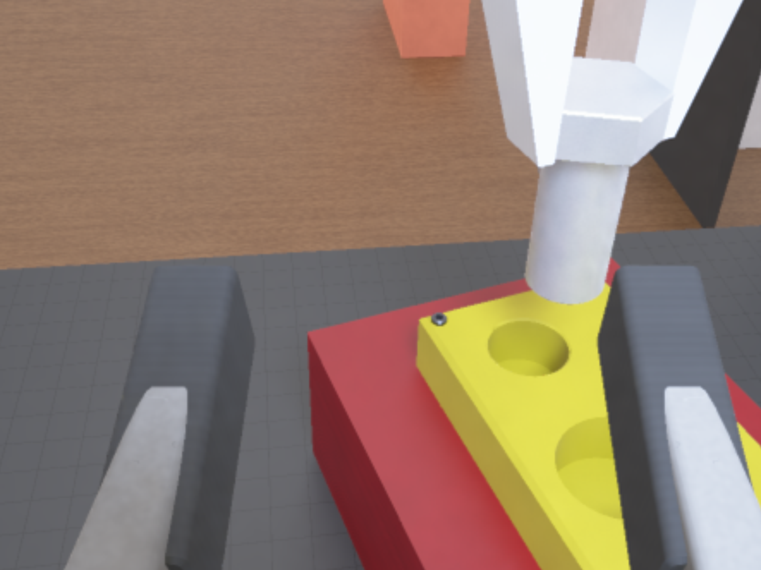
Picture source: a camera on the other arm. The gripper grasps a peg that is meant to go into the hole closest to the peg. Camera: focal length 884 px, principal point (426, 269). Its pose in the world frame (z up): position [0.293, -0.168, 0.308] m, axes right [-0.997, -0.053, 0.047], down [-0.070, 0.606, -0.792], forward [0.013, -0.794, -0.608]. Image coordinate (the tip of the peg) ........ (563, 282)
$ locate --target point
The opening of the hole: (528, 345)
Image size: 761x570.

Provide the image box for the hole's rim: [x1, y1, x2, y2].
[487, 319, 569, 374]
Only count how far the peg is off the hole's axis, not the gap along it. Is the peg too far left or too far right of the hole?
right
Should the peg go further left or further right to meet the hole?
left
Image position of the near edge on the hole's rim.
(523, 373)
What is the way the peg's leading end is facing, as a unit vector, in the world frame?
[0.00, 0.00, -1.00]
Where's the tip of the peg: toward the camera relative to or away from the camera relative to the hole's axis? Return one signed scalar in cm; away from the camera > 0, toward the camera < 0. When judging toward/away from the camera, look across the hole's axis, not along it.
-1.3
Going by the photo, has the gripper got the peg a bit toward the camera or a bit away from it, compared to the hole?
A bit toward the camera, 13 mm.
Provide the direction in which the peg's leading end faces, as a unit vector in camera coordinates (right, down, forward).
[-0.05, 0.79, 0.61]
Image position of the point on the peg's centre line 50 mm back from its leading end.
(588, 142)
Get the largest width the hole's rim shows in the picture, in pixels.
82 px
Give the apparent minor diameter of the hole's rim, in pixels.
54 px
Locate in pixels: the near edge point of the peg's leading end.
(560, 303)
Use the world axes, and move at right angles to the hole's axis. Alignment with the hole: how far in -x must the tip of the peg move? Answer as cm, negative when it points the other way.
-0.6
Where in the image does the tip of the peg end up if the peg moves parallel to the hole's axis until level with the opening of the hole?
(546, 375)
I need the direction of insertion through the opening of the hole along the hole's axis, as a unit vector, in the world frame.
[0.00, 0.00, -1.00]
